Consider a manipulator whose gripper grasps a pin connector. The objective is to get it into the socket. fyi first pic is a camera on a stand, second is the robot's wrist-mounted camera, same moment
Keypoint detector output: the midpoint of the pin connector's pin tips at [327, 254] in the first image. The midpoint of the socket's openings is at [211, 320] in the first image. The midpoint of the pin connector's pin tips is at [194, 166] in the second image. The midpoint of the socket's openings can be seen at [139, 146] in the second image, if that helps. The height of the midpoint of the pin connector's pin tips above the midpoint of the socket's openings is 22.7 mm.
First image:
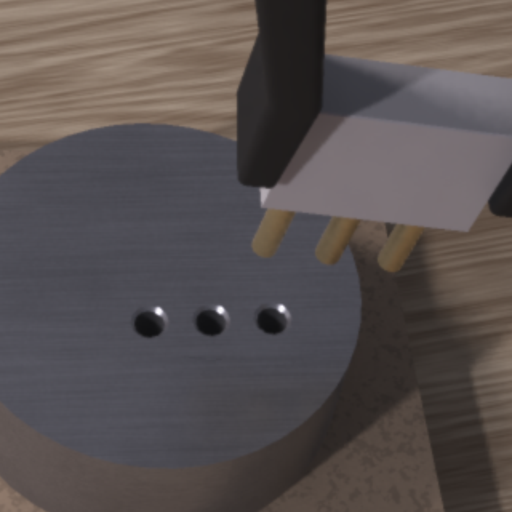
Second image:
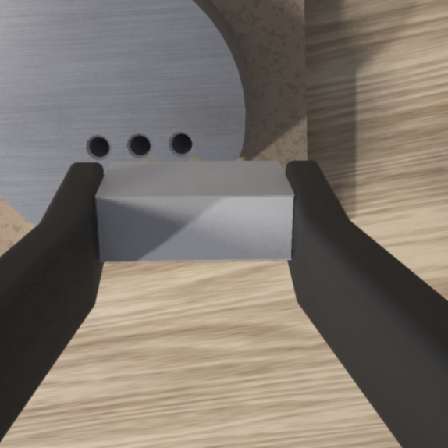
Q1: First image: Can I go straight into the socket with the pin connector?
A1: Not yet. Swing the pin connector's rear end 7.9 degrees left and 2.2 degrees closer to the camera, pivoting on its leading end. Twist it 3.6 degrees counterclockwise, as seen from its rear end. Move the pin connector 18.2 mm left and 5.3 mm closer to the camera. Then guide it straight in.
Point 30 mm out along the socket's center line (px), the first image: [229, 230]
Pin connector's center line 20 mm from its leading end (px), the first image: [361, 190]
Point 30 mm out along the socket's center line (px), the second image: [113, 174]
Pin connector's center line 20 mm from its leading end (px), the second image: [195, 189]
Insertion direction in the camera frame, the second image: [0.11, -0.35, 0.93]
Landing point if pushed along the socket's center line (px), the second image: [206, 145]
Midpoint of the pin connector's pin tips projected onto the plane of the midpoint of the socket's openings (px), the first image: [308, 320]
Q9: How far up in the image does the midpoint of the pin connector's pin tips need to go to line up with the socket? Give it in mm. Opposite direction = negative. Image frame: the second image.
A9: -0.6
